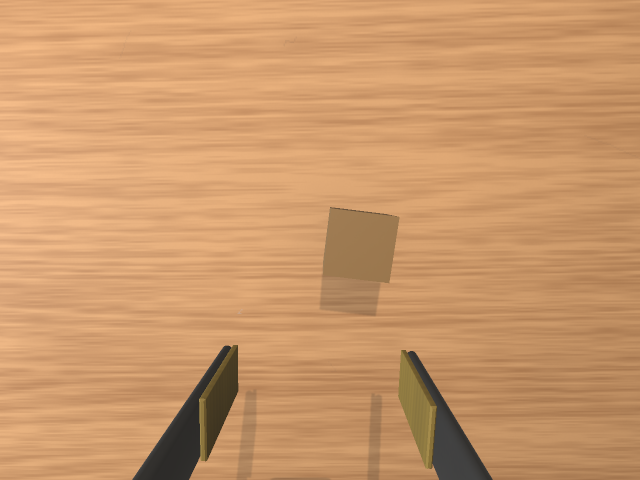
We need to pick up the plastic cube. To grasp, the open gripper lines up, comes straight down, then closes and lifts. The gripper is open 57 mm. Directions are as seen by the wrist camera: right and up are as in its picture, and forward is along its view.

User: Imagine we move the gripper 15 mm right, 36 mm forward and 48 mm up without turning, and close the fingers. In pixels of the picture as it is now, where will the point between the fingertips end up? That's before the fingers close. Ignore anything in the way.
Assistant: [351, 236]

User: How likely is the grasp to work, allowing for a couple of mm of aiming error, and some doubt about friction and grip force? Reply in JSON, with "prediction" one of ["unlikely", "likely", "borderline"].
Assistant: {"prediction": "likely"}

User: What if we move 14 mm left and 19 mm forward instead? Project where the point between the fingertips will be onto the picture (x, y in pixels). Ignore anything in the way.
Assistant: [286, 351]

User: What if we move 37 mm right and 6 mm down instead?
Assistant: [423, 389]

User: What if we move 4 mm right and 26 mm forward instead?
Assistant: [327, 345]

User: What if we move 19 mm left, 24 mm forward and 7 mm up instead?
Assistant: [274, 331]

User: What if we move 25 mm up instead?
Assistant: [318, 299]

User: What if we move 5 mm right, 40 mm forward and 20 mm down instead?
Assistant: [328, 376]

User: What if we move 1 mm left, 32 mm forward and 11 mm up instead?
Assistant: [316, 316]
